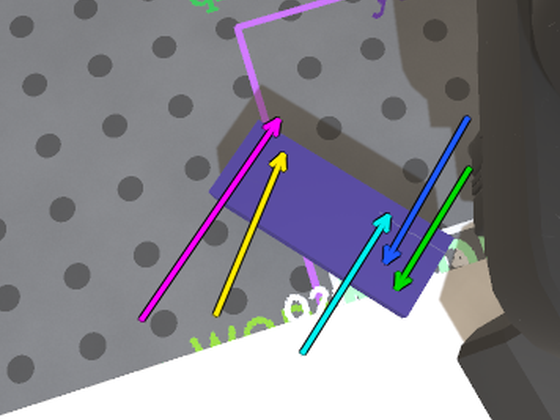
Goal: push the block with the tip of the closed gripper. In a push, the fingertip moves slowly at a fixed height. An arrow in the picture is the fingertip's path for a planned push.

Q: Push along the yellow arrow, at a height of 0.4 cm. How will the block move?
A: It slides, and turns clockwise by about 45° (seen from above).
